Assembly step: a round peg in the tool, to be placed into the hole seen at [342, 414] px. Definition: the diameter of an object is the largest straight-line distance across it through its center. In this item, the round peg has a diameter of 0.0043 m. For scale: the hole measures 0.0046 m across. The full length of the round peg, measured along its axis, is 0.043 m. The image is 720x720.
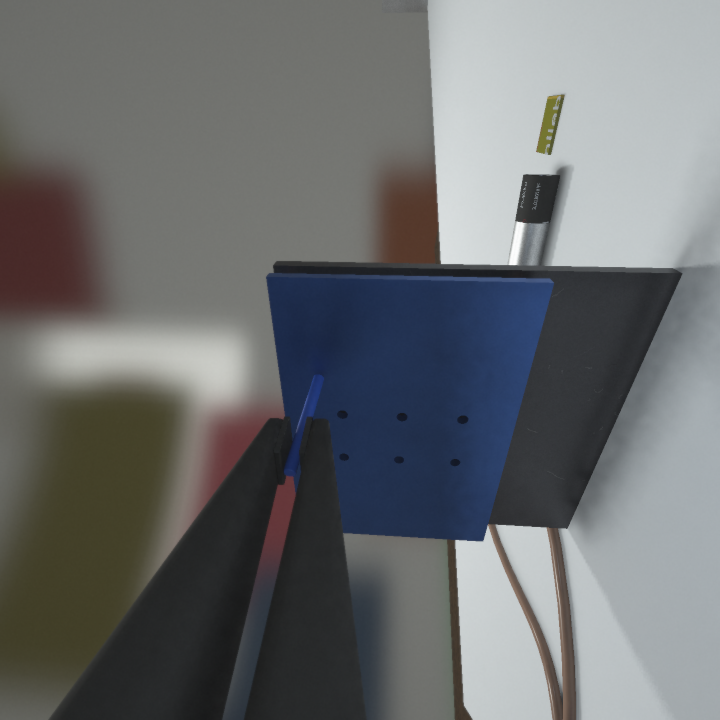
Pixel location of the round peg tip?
(319, 377)
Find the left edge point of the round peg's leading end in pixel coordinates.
(313, 376)
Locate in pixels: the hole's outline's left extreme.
(337, 413)
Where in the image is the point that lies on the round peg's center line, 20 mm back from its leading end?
(306, 416)
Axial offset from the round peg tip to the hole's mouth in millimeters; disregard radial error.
1 mm
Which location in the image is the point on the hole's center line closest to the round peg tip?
(342, 415)
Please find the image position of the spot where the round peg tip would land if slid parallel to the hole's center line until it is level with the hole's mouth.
(319, 376)
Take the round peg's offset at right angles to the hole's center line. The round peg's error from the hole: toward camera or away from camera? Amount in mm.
Toward camera, 17 mm.
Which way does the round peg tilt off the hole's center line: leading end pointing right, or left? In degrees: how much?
2° right
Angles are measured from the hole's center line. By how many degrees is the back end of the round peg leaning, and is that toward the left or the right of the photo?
2°, toward the left.
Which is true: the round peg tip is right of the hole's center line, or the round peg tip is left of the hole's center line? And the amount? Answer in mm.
13 mm left
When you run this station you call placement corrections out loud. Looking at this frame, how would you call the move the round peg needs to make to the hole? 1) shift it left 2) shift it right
2
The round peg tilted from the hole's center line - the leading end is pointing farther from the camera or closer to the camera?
closer
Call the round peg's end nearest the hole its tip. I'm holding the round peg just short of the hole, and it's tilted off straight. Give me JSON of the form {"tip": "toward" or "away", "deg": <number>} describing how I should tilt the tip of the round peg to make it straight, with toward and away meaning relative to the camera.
{"tip": "away", "deg": 12}
